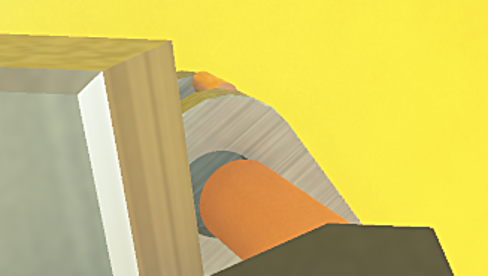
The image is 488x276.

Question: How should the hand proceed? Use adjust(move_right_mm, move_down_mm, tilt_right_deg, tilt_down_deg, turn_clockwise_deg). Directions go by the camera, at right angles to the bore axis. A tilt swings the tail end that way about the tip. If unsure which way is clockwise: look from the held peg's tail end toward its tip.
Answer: adjust(-3.3, -1.4, -3, -4, 0)
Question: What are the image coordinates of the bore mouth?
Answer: [221, 195]
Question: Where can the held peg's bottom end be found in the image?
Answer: [241, 201]
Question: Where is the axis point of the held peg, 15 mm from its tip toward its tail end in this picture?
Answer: [275, 227]
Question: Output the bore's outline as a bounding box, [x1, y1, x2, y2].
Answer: [176, 150, 263, 237]
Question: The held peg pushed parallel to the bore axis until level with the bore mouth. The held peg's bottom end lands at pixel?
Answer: [236, 197]
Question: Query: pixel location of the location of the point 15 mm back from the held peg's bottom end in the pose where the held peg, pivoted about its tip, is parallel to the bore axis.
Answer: [271, 223]
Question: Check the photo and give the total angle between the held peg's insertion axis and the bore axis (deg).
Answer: 5 deg
